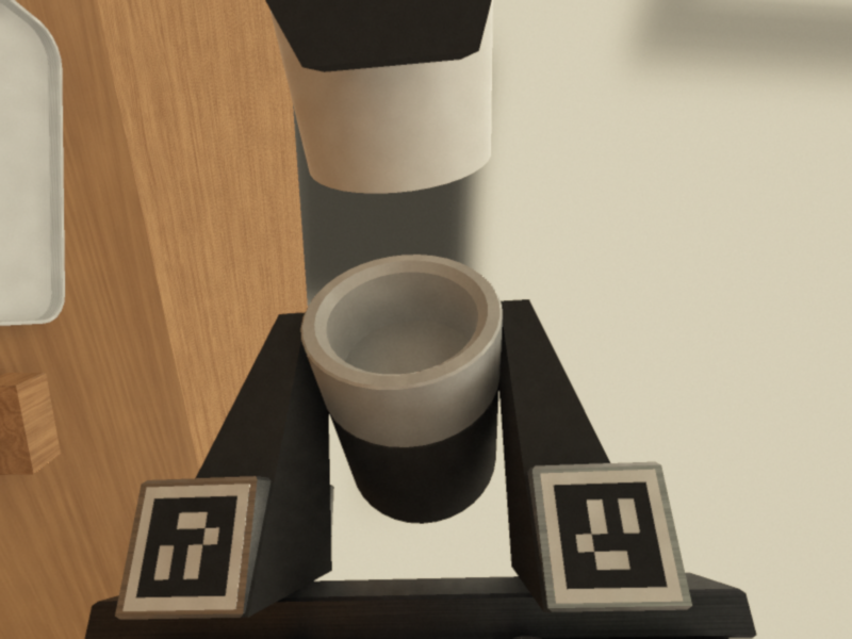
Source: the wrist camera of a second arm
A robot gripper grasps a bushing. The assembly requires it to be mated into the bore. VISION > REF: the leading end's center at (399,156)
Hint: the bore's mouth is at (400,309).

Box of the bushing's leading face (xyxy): [309, 129, 490, 193]
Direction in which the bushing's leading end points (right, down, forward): [0.08, 0.78, 0.62]
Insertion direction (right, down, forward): [0.08, 0.74, 0.66]
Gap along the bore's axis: 29.4 mm
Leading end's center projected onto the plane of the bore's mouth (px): (419,315)
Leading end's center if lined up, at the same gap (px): (376,153)
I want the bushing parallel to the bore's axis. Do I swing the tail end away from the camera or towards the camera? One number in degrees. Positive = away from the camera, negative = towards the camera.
-3.3
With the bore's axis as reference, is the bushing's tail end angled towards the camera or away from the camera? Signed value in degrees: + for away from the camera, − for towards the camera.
3.3
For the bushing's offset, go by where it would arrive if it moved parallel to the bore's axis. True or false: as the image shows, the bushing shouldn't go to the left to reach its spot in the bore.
False
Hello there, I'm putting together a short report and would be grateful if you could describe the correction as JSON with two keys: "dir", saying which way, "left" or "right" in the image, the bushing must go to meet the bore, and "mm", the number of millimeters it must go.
{"dir": "left", "mm": 3.3}
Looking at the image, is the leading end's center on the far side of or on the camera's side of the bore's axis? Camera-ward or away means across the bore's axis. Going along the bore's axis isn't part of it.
Camera's side
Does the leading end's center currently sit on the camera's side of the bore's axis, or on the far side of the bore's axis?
Camera's side
